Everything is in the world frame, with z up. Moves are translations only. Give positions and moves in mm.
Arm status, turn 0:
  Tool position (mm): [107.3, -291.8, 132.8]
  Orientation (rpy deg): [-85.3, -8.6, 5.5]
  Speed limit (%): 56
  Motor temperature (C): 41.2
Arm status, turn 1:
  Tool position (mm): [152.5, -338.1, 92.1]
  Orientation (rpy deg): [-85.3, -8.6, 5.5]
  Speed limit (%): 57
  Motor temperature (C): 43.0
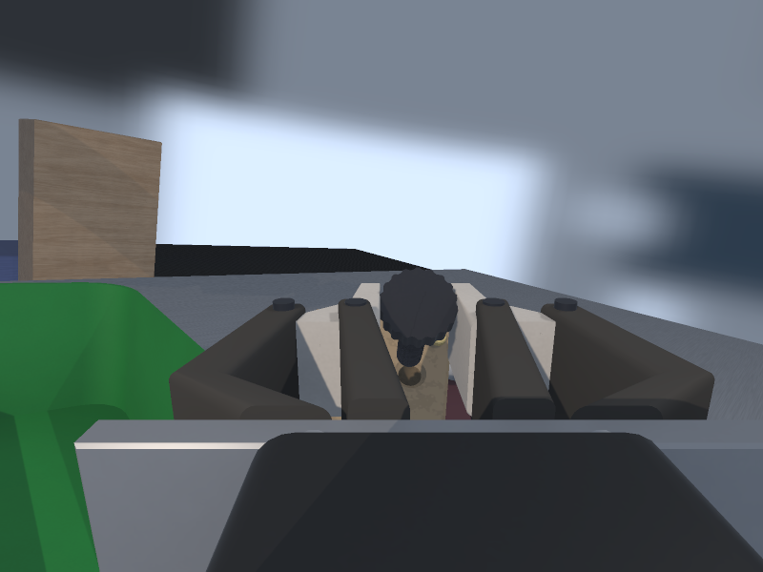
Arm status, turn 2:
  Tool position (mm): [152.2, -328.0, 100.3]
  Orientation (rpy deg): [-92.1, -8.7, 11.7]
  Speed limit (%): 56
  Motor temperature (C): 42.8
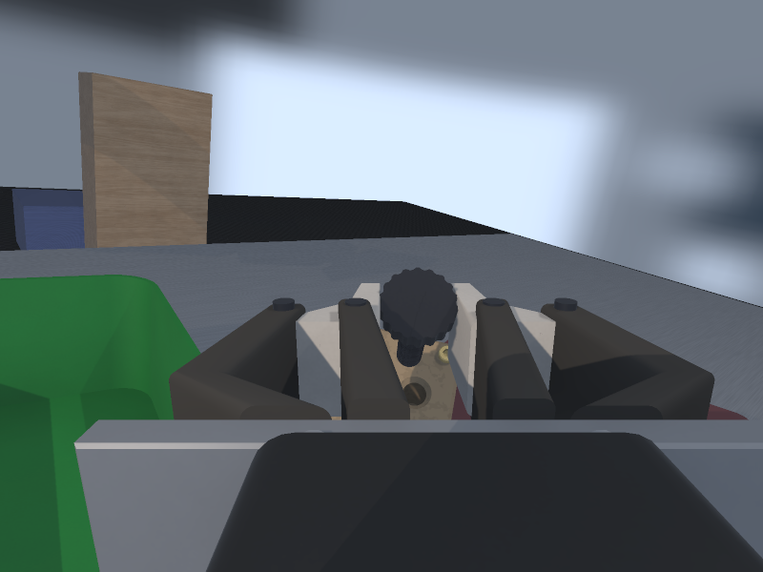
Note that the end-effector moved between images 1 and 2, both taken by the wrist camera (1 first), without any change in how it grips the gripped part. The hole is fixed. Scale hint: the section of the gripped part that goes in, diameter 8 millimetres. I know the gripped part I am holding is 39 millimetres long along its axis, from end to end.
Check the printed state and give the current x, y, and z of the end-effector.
[152.2, -328.0, 100.3]

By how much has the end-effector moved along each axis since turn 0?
[44.9, -36.2, -32.5]

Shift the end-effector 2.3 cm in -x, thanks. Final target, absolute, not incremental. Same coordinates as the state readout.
[129.2, -328.0, 100.3]
